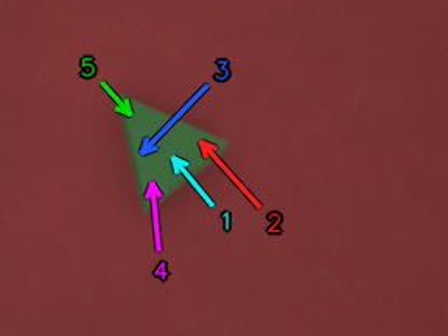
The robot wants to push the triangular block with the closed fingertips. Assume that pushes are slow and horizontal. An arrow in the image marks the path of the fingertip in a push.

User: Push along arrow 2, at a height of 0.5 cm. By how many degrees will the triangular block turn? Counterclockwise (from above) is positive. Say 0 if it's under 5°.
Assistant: 24
